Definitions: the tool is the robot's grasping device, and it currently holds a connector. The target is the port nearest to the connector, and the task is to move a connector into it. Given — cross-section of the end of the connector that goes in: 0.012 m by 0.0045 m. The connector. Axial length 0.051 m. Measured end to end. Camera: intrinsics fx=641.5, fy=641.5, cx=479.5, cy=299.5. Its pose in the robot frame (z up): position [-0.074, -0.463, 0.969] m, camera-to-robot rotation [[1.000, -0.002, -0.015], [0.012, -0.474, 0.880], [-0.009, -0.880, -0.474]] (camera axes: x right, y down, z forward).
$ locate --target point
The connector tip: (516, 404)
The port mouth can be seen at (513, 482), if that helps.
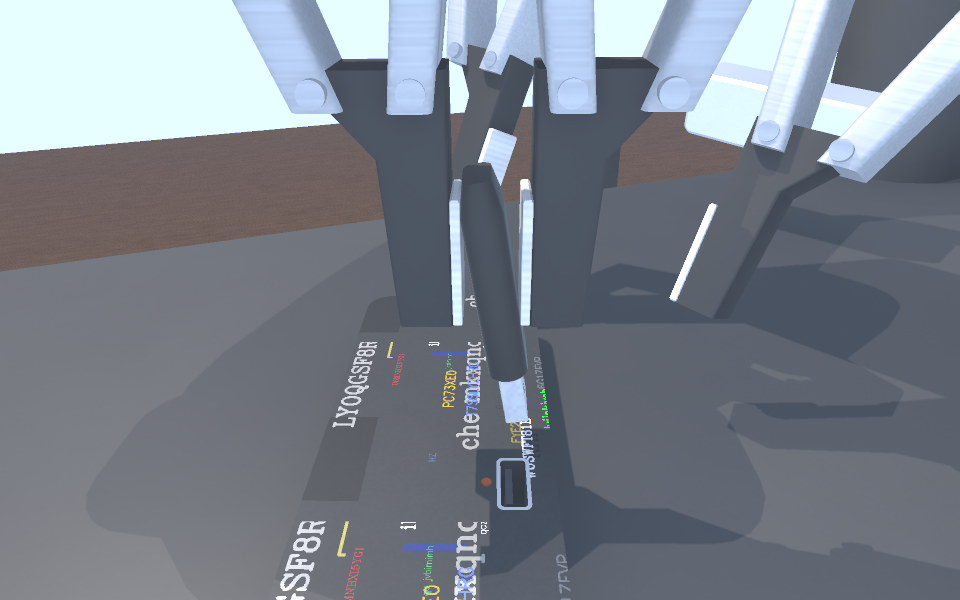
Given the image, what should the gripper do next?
Tilt the connector's top 9 deg to the right, pivoting on its tip. Shift the connector 13.2 mm toward the viewer. Then push it straight in.

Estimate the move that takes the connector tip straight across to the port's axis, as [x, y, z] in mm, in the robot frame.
[-0.8, -13.2, 0.0]

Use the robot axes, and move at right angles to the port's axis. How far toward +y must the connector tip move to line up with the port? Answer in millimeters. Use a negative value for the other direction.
-13.2

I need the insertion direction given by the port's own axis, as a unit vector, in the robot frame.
[0.00, 0.00, -1.00]

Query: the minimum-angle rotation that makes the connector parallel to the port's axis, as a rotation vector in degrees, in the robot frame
[0, 9, 0]

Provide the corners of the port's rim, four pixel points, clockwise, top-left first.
(500, 460), (525, 460), (528, 507), (501, 506)

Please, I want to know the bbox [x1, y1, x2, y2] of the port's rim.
[500, 460, 528, 507]

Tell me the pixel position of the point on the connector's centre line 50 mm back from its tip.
(477, 176)

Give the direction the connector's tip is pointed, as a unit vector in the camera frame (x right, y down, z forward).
[0.16, 0.87, 0.47]

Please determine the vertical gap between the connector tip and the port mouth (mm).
9.2 mm

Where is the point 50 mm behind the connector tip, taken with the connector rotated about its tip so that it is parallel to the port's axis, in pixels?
(521, 172)

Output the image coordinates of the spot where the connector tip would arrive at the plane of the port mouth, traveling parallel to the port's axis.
(515, 438)
